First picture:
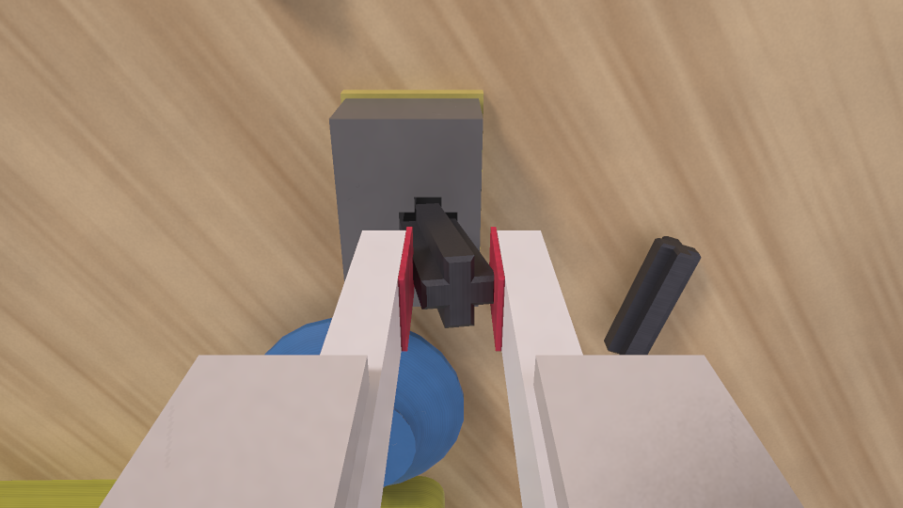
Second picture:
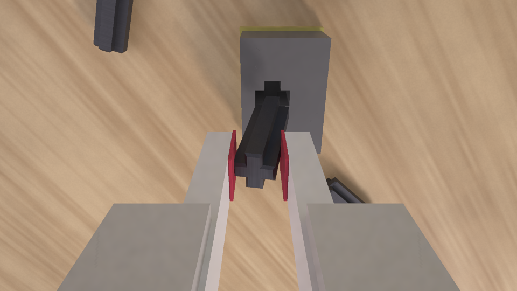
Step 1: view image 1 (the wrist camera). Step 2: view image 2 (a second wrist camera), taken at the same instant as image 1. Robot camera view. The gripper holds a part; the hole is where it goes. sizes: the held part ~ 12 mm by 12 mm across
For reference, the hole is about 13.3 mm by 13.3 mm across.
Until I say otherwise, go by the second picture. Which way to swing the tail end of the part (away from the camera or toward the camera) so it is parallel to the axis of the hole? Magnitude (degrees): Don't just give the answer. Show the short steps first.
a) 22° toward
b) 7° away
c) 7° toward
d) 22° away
Leading end at (272, 110)
30 mm back along its center line: (257, 158)
If it were straight, that would be at (276, 147)
The difference has a component of 10.7 px away from the camera
At about 3.11 px/mm, that's 10.7 / 3.11 = 3.4 mm
Its tail end leans asin(3.4 / 30) = 7° that way, so its leading end points toward the camera
Answer: c
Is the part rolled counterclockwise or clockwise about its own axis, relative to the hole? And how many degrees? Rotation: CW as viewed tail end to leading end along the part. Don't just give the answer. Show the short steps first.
Across its leading end, its midline runs from (258, 109) to (287, 111)
Matched to the hole, that would run from (258, 109) to (287, 111)
So it's rolled about 0°
Answer: 0°
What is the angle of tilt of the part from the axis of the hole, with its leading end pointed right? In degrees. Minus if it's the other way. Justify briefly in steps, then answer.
Leading end at (272, 110)
30 mm back along its center line: (257, 158)
If it were straight, that would be at (276, 147)
The difference has a component of 20.4 px left
At about 3.5 px/mm, that's 20.4 / 3.5 = 5.8 mm
Its tail end leans asin(5.8 / 30) = 11° that way, so its leading end points right
Answer: 11
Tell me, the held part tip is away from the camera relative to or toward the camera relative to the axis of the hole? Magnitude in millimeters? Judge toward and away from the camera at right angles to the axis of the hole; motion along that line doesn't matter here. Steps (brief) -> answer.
The second picture: leading end at (272, 110), hole at (272, 98)
The first picture: leading end at (427, 230), hole at (428, 224)
Let g be the gap along the axis, d the offset away from the second picture's camera, and s the offset to the right in the second picture
s ≈ -0.4 mm
In the second picture it looks 4.4 mm out along the axis: 0.31 g + 0.95 d = 4.4
In the first picture it looks 1.2 mm out along the axis: 0.4 g - 0.89 d + 0.21 s = 1.2
Solving: g = 7.8 mm, d = 2.1 mm
Answer: away, 2.1 mm
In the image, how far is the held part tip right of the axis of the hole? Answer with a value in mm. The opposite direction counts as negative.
-0.4
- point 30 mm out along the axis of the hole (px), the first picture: (422, 290)
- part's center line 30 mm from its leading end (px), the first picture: (452, 279)
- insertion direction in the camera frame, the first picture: [0.00, -0.44, 0.90]
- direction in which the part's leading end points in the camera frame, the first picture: [-0.18, -0.31, 0.93]
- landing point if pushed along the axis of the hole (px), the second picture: (271, 103)
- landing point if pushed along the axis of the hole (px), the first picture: (428, 216)
